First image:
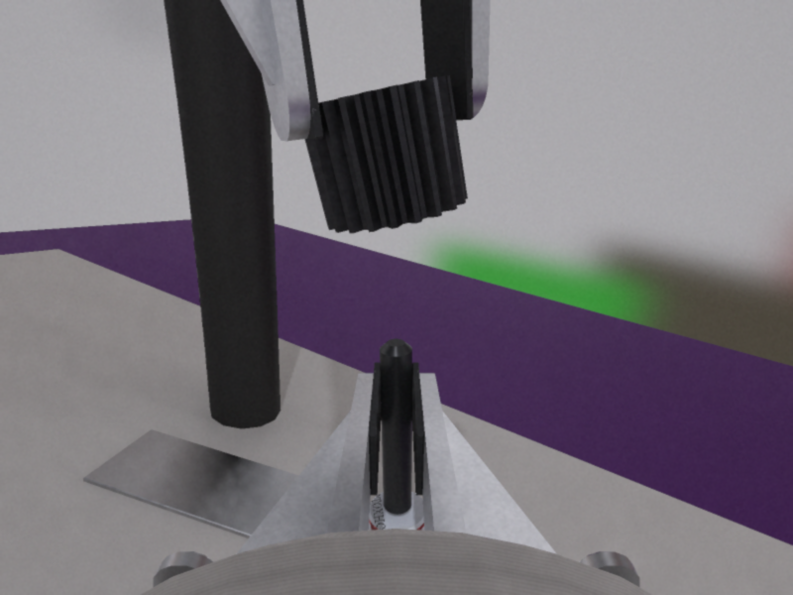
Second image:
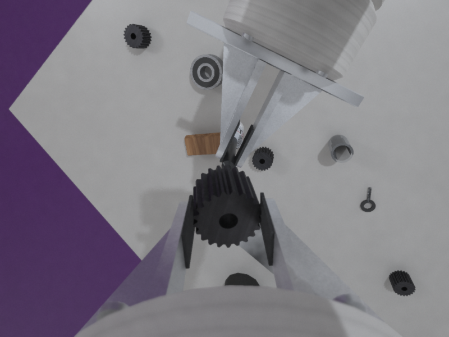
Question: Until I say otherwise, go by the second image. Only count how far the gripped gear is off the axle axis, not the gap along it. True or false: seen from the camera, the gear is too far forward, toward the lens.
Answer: True

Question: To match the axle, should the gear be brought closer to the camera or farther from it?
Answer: Farther

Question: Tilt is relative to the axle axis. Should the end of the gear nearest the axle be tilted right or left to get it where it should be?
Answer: right
